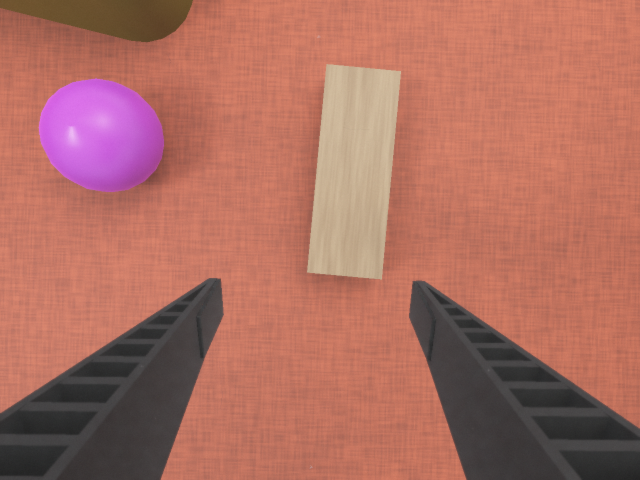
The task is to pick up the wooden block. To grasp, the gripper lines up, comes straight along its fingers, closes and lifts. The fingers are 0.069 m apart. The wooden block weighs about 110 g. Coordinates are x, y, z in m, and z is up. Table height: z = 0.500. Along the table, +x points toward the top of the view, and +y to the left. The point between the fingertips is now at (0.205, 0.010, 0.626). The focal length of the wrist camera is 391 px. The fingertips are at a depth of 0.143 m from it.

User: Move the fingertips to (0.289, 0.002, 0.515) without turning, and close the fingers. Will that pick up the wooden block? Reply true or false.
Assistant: false
